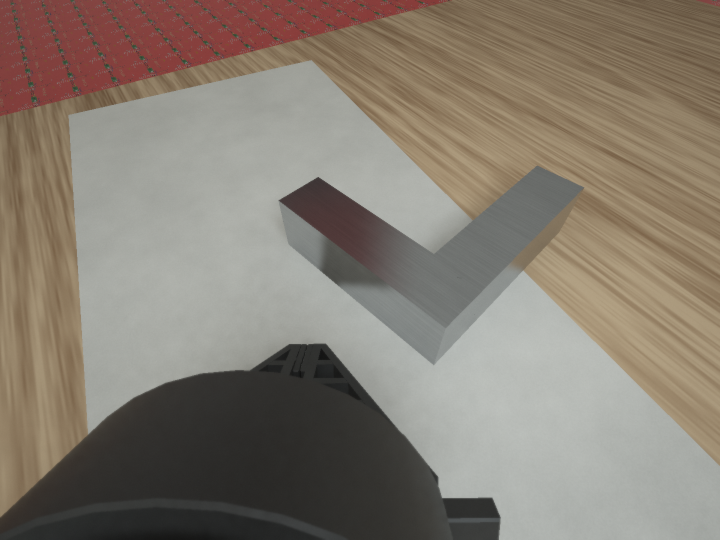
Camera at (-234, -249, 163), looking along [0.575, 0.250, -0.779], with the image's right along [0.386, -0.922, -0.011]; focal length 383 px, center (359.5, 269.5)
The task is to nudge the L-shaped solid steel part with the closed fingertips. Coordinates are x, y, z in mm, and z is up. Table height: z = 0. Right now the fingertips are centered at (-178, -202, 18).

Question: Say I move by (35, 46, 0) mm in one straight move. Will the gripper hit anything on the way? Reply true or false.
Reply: false

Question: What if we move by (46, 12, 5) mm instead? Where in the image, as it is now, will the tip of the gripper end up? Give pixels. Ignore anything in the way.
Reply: (329, 261)

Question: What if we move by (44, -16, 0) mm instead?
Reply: (382, 290)

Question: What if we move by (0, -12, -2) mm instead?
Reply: (335, 372)
